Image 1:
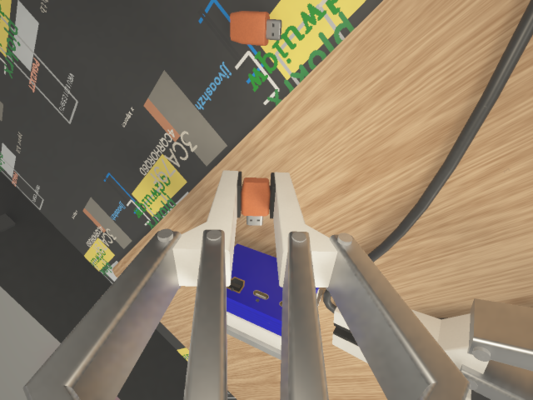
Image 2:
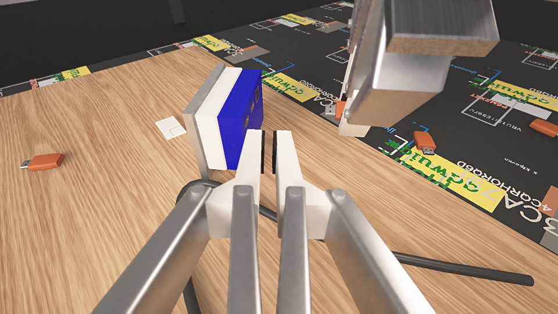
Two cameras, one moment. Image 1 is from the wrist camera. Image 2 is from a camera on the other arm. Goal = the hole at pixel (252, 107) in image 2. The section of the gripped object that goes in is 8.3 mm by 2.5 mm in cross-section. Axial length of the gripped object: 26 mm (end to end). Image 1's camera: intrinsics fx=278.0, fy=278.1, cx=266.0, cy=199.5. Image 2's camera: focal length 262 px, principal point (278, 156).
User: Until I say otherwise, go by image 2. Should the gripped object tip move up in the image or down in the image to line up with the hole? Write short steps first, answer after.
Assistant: Tip at (325, 109), hole at (252, 107)
Gap along the axis ≈ 48.4 mm
Pushed straight in, it lands at (254, 104)
Its miss has a component of 2.6 px up in the image
Scale that way ≈ 1.49 px/mm
Offset = 2.6 / 1.49 = 1.7 mm
Answer: Down
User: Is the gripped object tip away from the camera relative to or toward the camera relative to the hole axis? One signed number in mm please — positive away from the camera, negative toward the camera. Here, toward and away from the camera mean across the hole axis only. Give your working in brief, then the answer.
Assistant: Image 2: tip at (325, 109), hole at (252, 107)
Image 1: tip at (254, 224), hole at (260, 294)
Let g be the gap along the axis, d the offset away from image 2's camera, and s the offset downward in image 2
s ≈ -1.8 mm
In image 2 it looks 48.9 mm out along the axis: 0.98 g + 0.21 d = 48.9
In image 1 it looks -5.7 mm across the axis (right is positive): -0.57 d + 0.82 s = -5.7
Solving: g = 48.3 mm, d = 7.4 mm
Answer: 7.4
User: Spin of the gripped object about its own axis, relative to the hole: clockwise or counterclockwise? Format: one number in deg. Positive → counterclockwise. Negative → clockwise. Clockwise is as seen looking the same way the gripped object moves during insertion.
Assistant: 26
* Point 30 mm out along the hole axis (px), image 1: (263, 258)
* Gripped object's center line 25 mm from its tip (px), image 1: (256, 181)
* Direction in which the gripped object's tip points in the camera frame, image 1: [-0.06, 0.84, 0.54]
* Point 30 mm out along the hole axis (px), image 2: (297, 110)
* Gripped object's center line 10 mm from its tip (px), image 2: (340, 110)
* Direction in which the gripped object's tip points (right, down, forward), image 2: [-0.99, -0.09, 0.10]
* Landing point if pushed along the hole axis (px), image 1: (252, 287)
